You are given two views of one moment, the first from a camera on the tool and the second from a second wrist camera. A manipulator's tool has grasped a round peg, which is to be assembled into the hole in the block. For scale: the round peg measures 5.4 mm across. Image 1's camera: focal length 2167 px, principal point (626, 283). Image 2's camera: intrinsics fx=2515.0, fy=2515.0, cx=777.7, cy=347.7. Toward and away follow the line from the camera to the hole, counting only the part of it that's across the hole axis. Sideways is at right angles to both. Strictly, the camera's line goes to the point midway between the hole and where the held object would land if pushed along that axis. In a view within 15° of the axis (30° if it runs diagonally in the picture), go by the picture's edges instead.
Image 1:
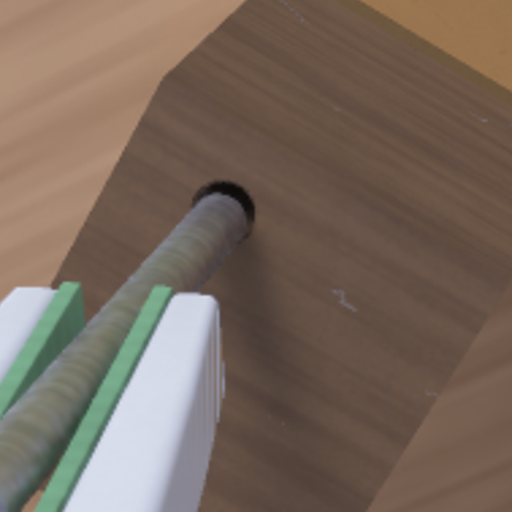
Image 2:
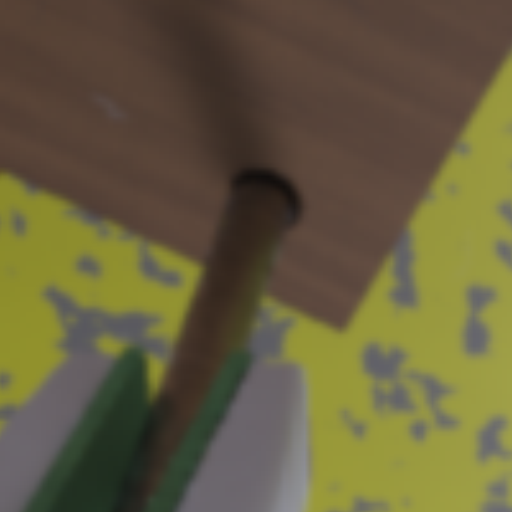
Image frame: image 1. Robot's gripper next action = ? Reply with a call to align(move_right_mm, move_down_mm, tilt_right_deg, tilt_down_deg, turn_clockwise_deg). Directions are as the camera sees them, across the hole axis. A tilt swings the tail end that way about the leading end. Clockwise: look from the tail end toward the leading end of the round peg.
align(0.0, -0.3, 1, 0, 0)
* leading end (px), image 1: (220, 220)
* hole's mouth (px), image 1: (224, 212)
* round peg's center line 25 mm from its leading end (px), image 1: (142, 310)
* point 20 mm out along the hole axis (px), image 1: (169, 281)
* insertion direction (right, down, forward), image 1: [0.07, -0.34, 0.94]
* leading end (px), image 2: (258, 210)
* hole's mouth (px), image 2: (263, 201)
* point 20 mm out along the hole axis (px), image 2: (210, 338)
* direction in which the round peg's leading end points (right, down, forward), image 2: [0.02, -0.58, 0.81]
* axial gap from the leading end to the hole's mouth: 2 mm
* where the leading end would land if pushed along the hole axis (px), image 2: (263, 198)
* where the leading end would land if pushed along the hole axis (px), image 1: (224, 214)
